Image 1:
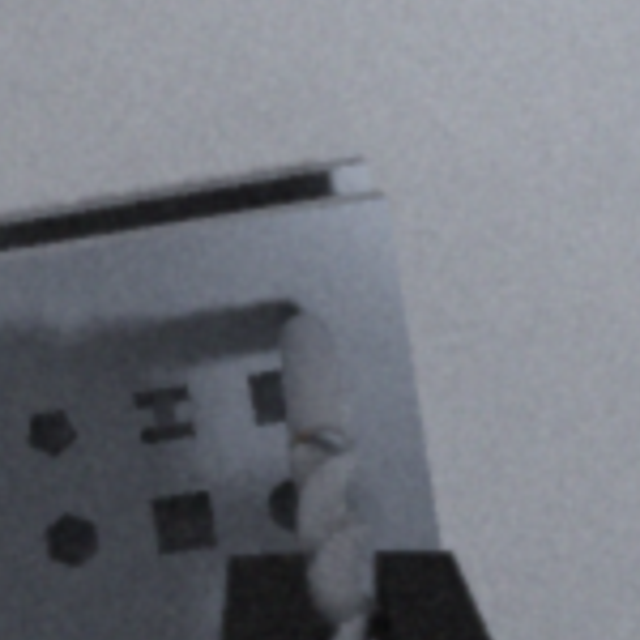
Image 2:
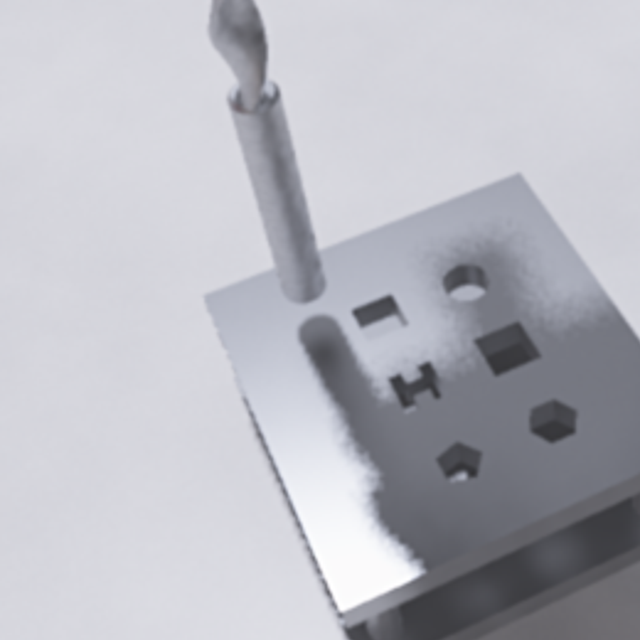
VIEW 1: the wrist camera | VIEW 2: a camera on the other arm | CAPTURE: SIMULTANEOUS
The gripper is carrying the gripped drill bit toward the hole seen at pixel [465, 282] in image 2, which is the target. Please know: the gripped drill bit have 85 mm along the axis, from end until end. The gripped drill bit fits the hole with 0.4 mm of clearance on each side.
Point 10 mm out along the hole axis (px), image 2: [460, 237]
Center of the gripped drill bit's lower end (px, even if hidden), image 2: [304, 288]
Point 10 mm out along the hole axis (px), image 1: [303, 537]
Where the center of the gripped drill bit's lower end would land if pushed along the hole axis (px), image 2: [313, 320]
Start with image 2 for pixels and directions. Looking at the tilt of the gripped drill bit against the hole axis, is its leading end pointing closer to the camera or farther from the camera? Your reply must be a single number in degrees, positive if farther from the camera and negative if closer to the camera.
2
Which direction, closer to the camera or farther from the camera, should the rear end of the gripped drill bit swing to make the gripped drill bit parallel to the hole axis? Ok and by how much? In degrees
2 degrees farther
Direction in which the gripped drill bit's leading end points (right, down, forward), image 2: [0.04, 0.58, 0.81]
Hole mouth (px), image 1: [296, 505]
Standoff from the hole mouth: 7 mm
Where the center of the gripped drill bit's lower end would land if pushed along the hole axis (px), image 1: [301, 321]
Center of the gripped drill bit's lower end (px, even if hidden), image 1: [305, 338]
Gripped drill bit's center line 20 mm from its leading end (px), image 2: [280, 195]
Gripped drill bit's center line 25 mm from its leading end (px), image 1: [316, 410]
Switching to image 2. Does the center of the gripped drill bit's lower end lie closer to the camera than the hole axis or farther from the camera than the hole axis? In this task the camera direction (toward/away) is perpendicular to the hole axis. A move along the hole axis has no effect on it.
Closer
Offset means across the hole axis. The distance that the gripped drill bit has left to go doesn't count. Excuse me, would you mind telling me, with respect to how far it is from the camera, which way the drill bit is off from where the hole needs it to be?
Too near the camera
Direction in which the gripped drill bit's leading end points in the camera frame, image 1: [0.06, -0.15, 0.99]
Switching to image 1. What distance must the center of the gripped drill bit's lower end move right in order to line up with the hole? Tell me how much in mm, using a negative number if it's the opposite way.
-6
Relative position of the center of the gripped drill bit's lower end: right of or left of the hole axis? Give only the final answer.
Right
